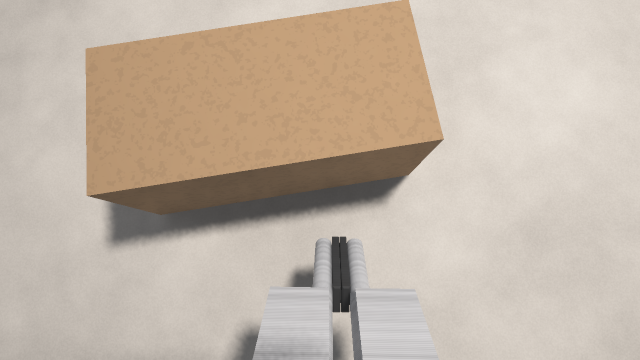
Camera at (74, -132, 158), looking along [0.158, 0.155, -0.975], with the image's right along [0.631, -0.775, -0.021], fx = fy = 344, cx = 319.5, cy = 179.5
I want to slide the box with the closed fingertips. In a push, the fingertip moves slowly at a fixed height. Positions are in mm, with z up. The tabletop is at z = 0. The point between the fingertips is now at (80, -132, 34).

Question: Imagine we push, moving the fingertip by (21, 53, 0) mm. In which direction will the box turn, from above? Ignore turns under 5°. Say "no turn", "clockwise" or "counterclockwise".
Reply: no turn
